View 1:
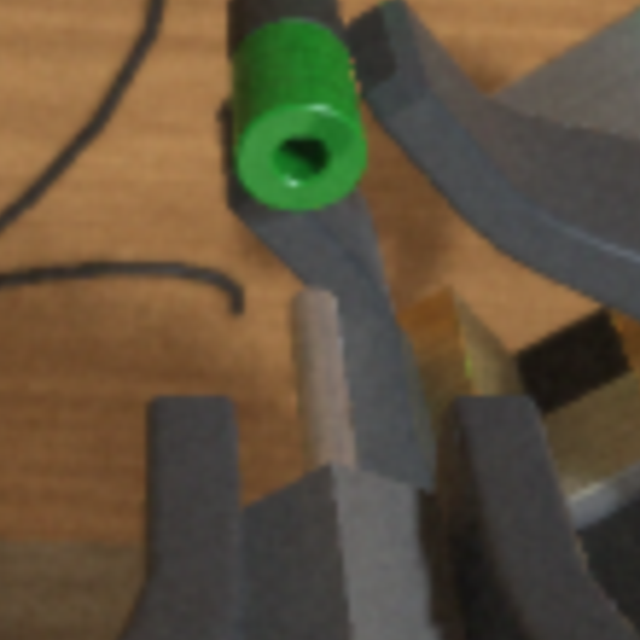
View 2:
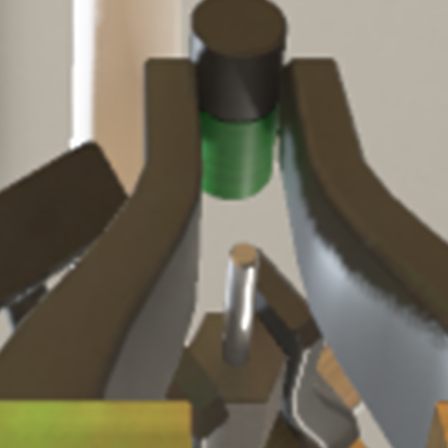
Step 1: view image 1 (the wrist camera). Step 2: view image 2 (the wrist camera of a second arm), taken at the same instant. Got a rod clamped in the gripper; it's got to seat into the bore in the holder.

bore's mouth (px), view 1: [301, 161]
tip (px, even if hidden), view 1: [311, 302]
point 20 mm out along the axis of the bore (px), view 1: [319, 307]
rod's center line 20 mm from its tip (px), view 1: [332, 482]
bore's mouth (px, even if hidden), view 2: [228, 164]
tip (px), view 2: [244, 252]
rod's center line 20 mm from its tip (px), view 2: [237, 334]
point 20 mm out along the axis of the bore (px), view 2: [222, 255]
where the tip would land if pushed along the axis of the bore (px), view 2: [250, 187]
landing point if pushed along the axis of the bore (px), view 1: [299, 200]
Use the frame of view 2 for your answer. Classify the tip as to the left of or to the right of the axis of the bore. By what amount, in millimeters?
3 mm right
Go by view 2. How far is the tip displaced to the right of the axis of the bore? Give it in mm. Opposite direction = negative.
3
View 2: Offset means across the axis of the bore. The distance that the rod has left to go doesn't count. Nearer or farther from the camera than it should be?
nearer
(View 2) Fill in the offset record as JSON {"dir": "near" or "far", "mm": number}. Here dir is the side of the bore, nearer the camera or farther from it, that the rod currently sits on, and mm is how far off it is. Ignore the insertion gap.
{"dir": "near", "mm": 3}
